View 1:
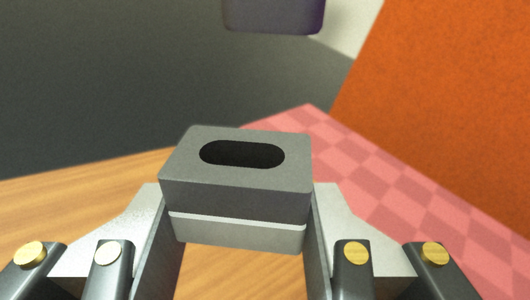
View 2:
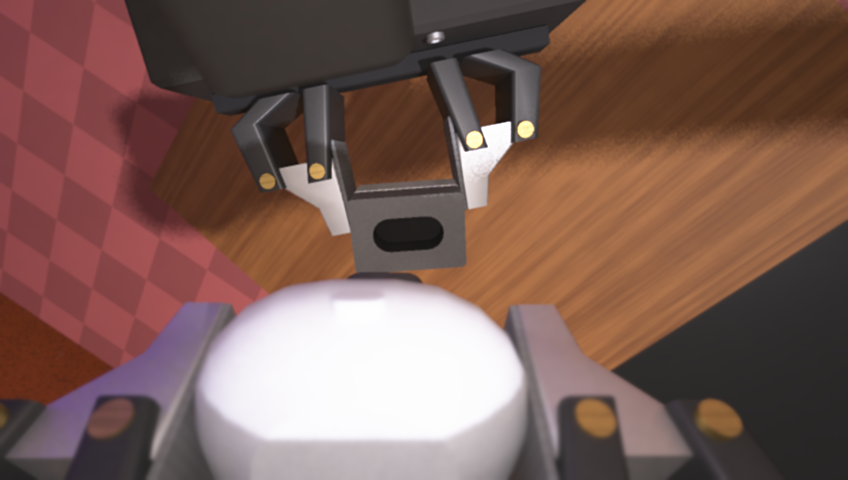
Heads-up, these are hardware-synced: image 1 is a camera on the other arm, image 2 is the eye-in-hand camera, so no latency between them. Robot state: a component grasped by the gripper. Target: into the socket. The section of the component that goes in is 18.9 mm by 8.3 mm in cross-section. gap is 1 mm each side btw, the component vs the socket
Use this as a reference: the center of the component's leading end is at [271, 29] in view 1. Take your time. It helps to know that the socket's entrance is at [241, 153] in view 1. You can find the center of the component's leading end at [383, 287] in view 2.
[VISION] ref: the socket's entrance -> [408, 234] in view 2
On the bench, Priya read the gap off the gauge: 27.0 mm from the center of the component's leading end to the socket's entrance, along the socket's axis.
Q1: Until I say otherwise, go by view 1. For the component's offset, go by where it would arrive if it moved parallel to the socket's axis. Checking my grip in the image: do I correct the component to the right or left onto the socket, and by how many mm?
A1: Left, 6.4 mm

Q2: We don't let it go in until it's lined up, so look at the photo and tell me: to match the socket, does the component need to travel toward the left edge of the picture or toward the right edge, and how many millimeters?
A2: Toward the left edge, 6.4 mm

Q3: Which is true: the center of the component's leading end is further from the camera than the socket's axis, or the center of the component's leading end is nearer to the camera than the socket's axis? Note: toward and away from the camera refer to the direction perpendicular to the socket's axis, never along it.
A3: further

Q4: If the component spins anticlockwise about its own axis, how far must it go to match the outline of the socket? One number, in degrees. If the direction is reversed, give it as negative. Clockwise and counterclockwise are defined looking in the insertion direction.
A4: 5

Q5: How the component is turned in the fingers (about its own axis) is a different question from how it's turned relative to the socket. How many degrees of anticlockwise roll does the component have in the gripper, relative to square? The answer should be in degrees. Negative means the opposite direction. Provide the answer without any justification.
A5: 0

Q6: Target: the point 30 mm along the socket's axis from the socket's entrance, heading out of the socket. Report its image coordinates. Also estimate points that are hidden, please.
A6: [235, 13]

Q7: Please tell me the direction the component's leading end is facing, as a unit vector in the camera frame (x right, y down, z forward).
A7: [-0.01, 0.80, 0.59]

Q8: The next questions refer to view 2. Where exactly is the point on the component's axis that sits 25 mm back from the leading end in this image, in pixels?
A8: [375, 348]

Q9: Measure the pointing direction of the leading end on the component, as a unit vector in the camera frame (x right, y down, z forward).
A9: [-0.02, -0.33, 0.94]

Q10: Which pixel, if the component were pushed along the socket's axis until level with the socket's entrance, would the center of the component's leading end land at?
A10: [389, 248]

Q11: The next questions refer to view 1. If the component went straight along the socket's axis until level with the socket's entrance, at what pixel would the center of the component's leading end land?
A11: [267, 146]

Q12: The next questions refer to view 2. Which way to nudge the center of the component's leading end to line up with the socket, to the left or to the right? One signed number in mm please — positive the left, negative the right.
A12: -5.2

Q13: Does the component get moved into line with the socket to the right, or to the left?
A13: right
